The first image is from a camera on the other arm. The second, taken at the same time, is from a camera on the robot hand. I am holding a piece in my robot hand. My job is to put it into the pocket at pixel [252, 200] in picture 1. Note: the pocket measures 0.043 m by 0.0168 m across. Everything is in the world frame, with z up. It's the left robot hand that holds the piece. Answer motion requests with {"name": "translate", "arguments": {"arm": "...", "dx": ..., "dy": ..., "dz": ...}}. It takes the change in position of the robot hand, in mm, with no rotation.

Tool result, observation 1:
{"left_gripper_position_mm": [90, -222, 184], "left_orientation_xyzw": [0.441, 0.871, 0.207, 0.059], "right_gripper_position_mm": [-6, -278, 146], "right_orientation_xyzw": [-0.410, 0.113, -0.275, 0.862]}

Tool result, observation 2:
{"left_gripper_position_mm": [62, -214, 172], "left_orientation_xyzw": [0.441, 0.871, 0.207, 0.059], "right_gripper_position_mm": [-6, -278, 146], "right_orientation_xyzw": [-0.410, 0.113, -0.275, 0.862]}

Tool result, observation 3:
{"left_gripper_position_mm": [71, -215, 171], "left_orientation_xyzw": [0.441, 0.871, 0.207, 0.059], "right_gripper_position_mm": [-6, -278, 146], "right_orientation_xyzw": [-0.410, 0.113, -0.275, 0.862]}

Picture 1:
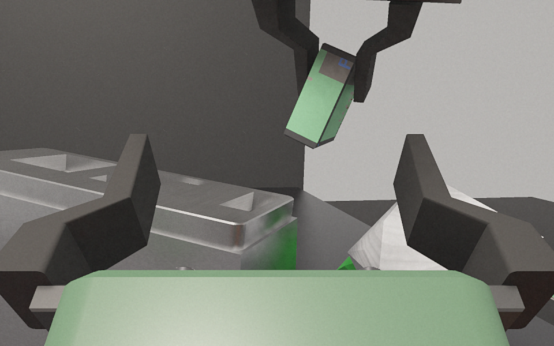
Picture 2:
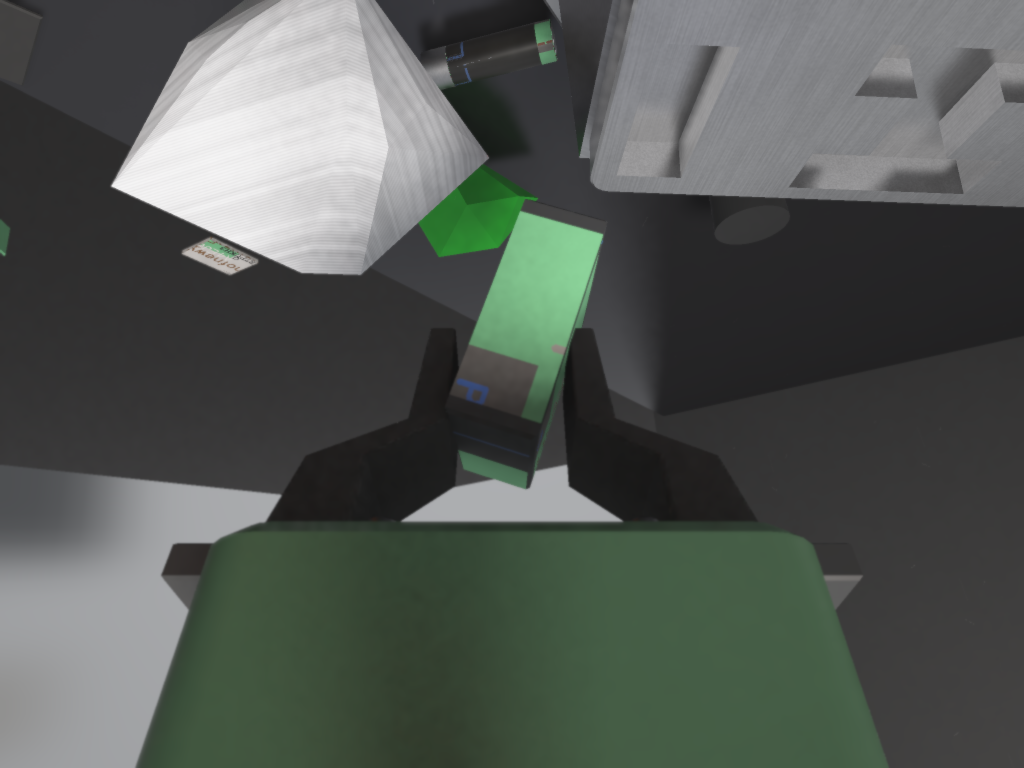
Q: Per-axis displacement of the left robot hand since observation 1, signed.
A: [-19, 7, -13]

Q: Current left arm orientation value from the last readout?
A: [0.441, 0.871, 0.207, 0.059]

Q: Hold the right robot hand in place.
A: {"name": "translate", "arguments": {"arm": "right", "dx": 0, "dy": 0, "dz": 0}}
